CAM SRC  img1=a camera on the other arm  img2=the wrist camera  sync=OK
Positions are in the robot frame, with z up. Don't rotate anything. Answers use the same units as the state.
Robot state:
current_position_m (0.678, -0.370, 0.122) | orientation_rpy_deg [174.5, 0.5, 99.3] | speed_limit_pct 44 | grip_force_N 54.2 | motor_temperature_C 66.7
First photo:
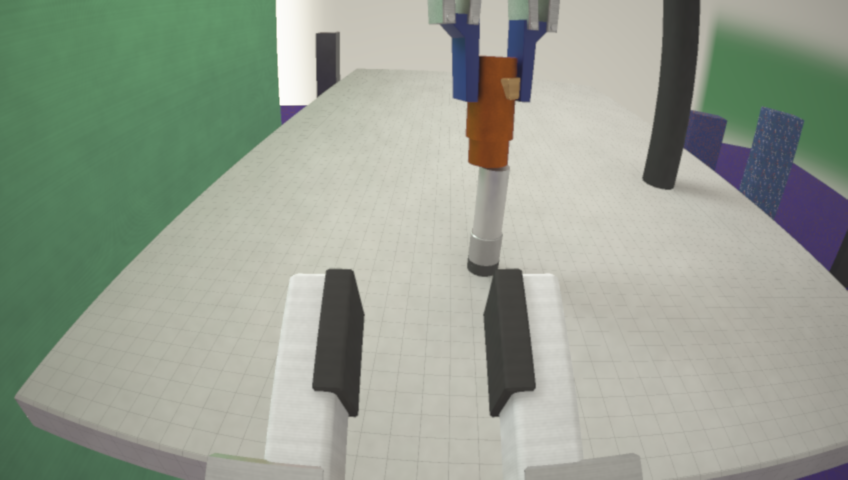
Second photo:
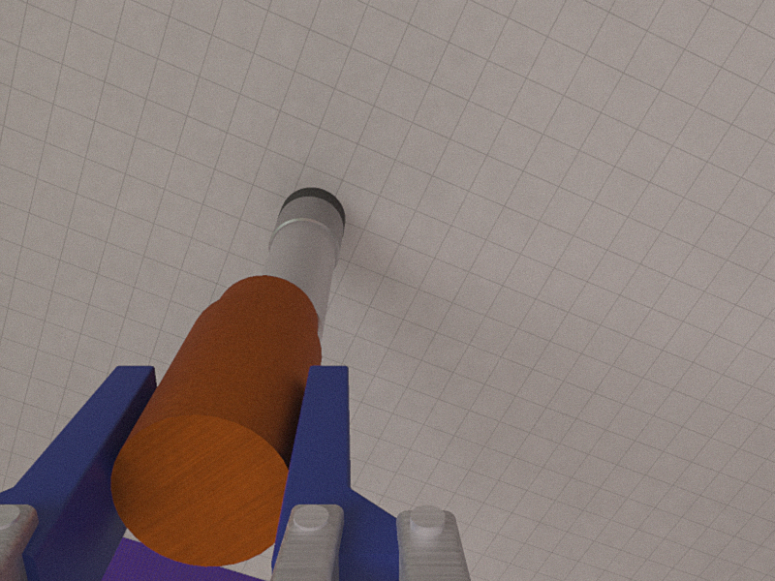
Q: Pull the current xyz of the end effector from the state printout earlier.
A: (0.678, -0.370, 0.122)

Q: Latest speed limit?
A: 44%
